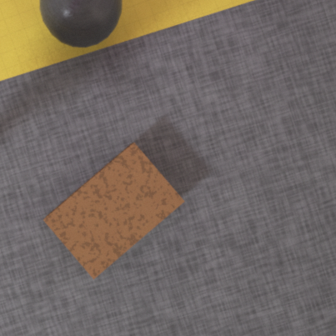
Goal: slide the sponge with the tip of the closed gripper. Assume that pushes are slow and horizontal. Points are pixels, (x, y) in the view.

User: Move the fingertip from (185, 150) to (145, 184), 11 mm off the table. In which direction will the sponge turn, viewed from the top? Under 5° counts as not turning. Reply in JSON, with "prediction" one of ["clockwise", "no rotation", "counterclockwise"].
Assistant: {"prediction": "no rotation"}
